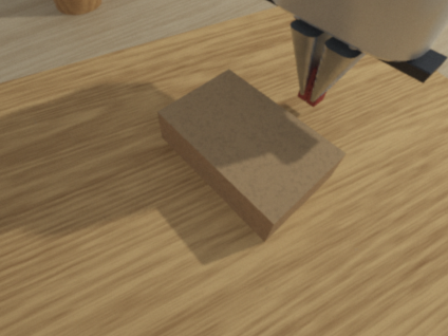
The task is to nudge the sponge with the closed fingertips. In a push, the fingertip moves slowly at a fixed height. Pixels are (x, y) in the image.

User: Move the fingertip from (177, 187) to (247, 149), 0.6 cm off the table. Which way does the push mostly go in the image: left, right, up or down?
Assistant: right

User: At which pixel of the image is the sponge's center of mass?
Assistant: (244, 144)

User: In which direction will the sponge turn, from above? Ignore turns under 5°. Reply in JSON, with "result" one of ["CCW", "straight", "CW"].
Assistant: {"result": "straight"}
